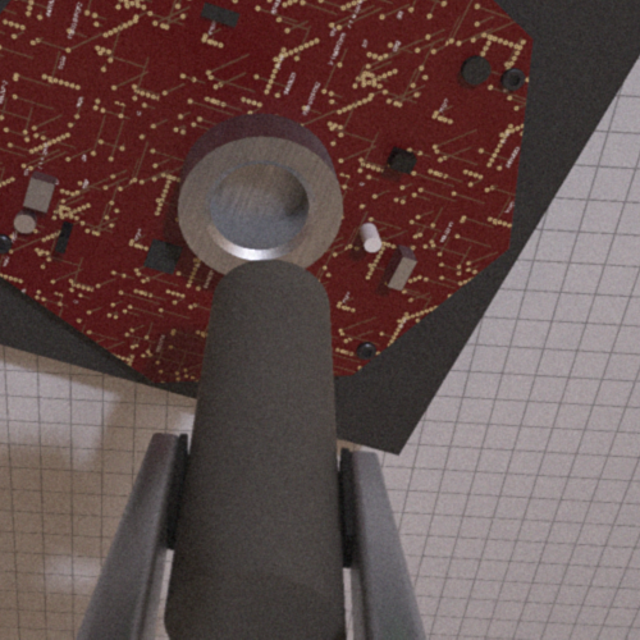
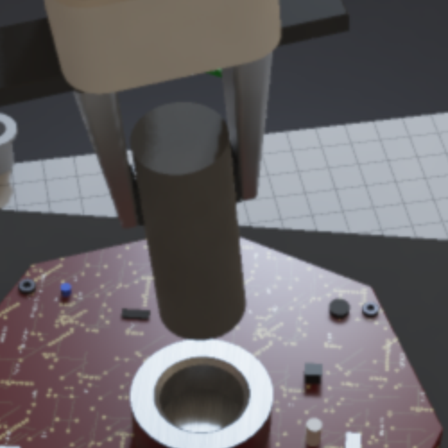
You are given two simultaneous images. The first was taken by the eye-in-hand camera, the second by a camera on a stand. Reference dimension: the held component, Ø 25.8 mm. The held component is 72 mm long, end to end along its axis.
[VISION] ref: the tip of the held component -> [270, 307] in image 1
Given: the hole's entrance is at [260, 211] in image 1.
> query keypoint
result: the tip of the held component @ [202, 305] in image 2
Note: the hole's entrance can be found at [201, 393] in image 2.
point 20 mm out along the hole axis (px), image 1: [264, 251]
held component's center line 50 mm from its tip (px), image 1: [260, 498]
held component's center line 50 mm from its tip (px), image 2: [187, 193]
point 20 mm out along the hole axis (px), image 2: [202, 353]
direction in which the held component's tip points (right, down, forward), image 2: [0.02, 0.66, 0.75]
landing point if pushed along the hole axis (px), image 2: [202, 394]
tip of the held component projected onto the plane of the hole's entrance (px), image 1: [260, 212]

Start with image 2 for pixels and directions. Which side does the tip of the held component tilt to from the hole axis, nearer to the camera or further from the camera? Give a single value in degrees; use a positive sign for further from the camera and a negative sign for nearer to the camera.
3.7

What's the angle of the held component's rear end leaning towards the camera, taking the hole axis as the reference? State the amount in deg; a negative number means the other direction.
3.7

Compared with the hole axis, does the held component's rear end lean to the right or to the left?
left

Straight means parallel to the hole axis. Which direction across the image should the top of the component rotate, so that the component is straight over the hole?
Right
